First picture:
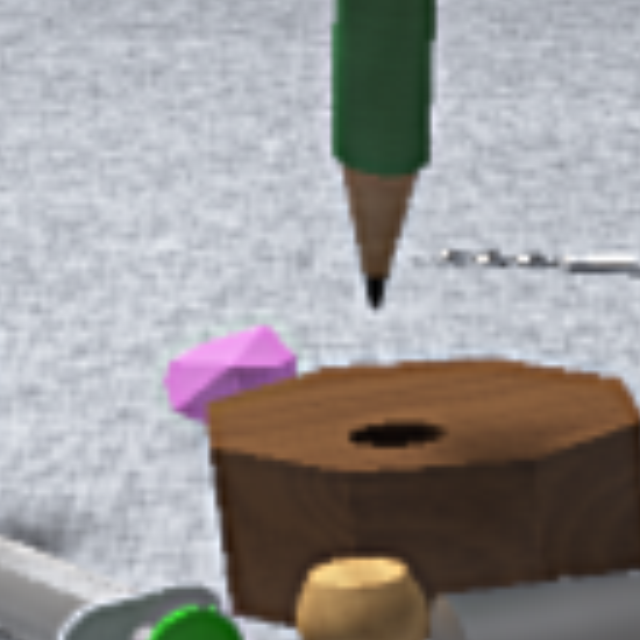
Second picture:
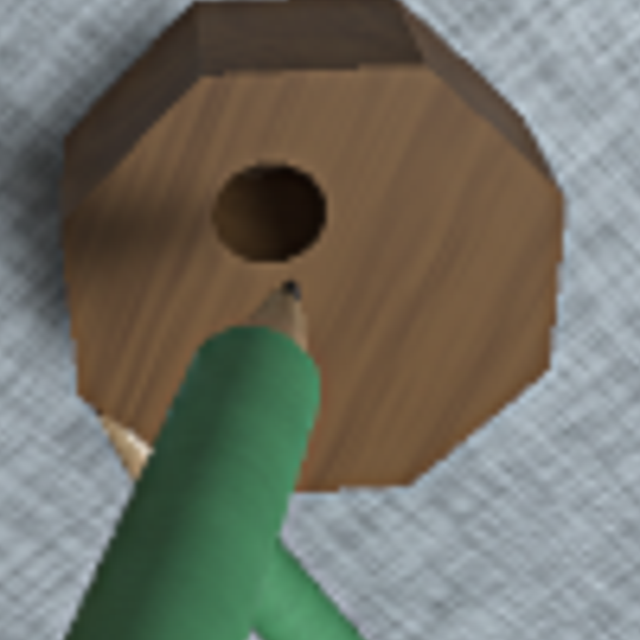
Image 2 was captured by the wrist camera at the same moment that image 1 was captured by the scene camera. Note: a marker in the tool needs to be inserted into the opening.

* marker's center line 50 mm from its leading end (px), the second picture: (216, 484)
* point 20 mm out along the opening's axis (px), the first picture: (386, 322)
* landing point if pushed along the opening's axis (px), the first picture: (388, 435)

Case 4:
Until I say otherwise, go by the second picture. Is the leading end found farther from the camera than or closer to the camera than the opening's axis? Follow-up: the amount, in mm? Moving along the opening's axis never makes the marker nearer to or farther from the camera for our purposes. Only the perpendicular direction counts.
closer, 1.1 mm
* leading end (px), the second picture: (292, 285)

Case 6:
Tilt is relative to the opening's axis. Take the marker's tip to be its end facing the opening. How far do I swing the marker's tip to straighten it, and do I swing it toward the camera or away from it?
8°, toward the camera

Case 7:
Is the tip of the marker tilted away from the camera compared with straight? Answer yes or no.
yes
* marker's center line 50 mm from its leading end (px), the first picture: (384, 28)
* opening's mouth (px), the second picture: (270, 214)
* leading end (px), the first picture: (374, 307)
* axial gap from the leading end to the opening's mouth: 22.7 mm
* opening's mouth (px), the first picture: (397, 434)

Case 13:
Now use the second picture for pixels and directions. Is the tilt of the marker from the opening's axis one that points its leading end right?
yes

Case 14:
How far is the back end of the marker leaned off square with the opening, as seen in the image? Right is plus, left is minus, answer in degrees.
-14°
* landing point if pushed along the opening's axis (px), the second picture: (276, 206)
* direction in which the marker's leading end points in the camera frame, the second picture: [0.25, -0.56, 0.79]
